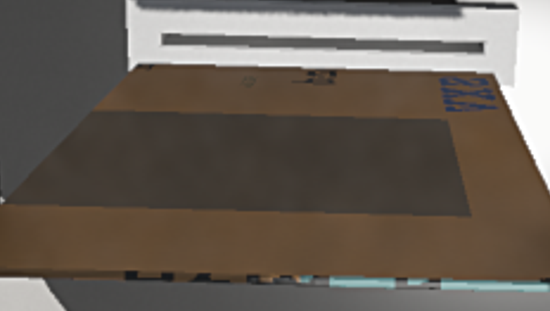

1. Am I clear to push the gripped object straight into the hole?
Yes. It's lined up and straight, so push it straight in.
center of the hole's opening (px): (322, 43)
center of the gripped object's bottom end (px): (316, 70)
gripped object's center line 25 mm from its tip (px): (307, 108)
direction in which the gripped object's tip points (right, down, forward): [0.01, -0.33, 0.94]
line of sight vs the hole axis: 10.6°
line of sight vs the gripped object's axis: 11.9°
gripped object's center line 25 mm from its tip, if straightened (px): (307, 108)
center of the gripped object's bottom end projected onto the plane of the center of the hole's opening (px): (322, 43)
